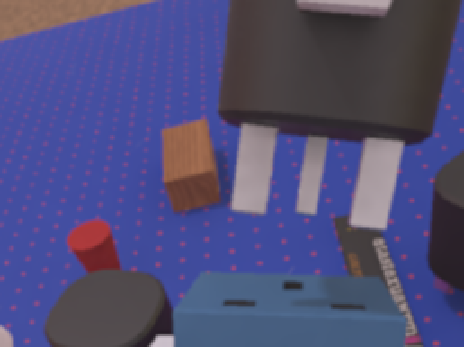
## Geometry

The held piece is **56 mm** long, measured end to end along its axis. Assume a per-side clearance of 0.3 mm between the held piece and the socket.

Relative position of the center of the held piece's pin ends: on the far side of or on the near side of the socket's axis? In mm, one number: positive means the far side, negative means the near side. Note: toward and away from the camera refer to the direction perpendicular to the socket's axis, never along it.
-5

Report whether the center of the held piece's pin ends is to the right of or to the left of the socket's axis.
right
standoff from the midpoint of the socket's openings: 17 mm
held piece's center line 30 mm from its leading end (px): (332, 54)
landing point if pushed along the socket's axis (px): (301, 299)
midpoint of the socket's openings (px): (293, 293)

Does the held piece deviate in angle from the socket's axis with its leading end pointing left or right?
left

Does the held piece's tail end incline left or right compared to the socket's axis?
right
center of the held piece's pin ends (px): (305, 216)
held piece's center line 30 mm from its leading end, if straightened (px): (314, 52)
